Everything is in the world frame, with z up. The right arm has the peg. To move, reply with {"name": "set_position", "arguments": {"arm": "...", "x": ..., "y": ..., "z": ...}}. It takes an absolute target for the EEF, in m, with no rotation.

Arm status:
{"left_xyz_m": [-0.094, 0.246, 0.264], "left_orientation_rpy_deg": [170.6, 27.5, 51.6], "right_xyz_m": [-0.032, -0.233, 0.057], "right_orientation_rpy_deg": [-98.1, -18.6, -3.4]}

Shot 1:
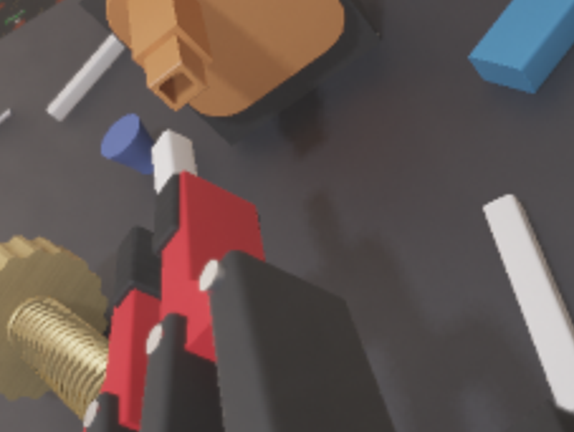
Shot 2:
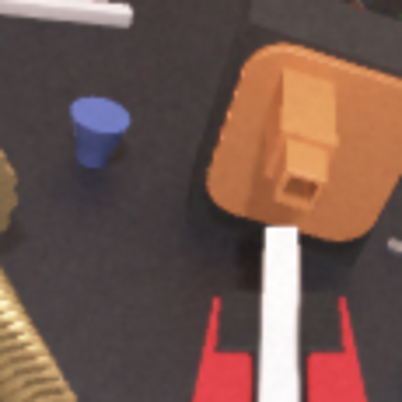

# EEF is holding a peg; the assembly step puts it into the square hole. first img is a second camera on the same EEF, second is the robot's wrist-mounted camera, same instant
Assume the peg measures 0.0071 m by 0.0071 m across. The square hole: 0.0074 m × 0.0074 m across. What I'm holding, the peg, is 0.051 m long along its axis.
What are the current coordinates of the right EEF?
[-0.032, -0.233, 0.057]
